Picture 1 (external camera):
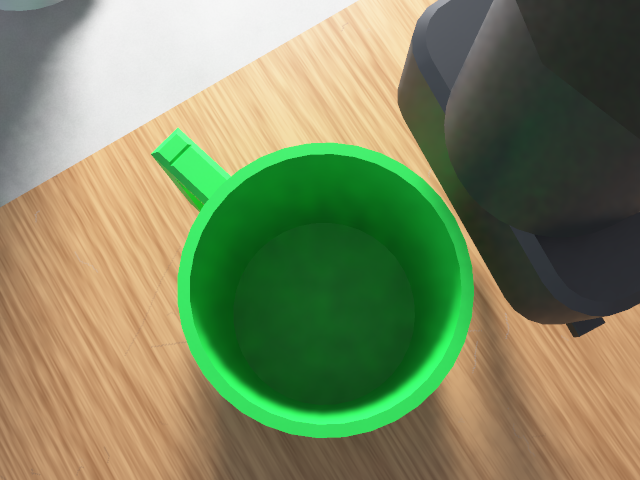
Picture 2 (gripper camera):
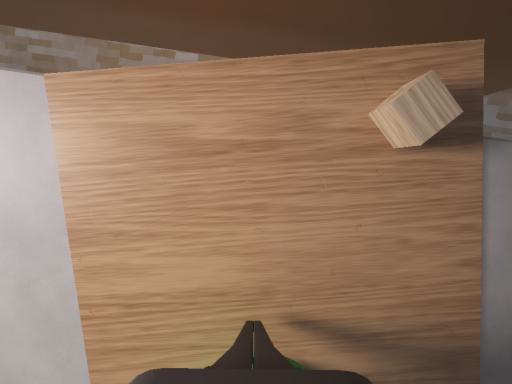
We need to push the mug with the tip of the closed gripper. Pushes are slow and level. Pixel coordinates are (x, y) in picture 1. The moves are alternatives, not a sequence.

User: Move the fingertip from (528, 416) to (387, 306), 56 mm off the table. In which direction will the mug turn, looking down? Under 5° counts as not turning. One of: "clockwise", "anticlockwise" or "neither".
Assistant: anticlockwise

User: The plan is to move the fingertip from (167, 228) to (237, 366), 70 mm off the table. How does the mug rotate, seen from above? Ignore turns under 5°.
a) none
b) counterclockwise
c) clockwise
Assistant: b
